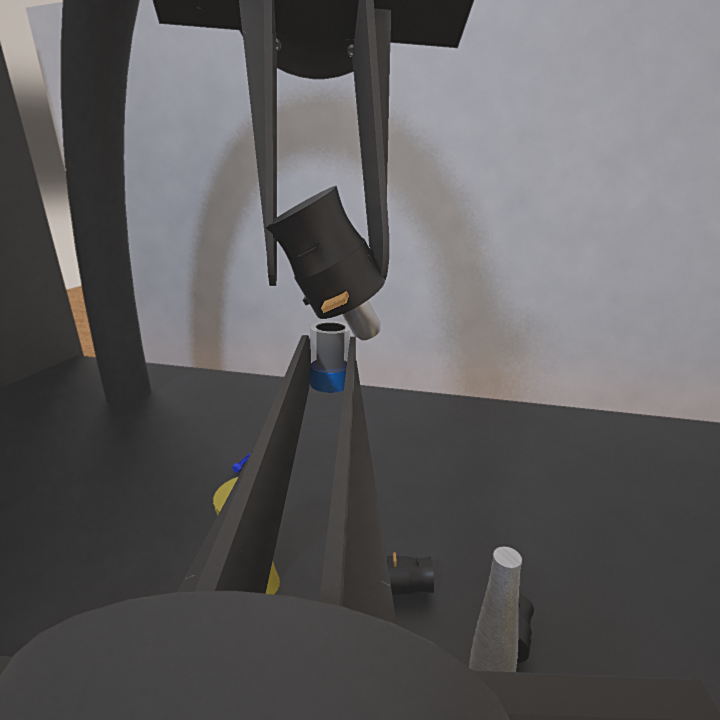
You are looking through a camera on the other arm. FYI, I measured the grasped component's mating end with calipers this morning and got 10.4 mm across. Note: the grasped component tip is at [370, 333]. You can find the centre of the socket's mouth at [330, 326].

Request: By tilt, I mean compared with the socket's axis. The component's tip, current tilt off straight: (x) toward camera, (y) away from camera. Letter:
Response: y
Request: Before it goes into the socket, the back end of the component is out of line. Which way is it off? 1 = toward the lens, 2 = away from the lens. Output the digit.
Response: 1
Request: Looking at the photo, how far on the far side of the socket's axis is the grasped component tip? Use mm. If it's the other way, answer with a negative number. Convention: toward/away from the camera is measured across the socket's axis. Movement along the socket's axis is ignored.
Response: -18.0
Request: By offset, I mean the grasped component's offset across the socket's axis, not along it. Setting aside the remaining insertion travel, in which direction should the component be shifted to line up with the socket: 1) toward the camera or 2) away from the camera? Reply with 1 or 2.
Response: 2
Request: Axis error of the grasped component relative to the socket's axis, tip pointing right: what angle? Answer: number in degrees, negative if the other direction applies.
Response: +29
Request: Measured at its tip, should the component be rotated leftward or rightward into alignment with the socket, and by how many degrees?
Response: Leftward, 29°
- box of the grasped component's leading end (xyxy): [360, 327, 380, 340]
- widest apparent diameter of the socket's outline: 28 px
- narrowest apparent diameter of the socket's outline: 9 px
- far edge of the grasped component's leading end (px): [369, 329]
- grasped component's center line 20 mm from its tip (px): [342, 283]
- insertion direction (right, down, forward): [-0.04, 0.93, 0.37]
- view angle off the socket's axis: 72 degrees
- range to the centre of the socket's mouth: 17.1 cm
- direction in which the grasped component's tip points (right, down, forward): [0.46, 0.79, 0.41]
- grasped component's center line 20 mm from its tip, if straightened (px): [373, 275]
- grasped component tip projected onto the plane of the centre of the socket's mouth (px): [370, 343]
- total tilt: 30 degrees
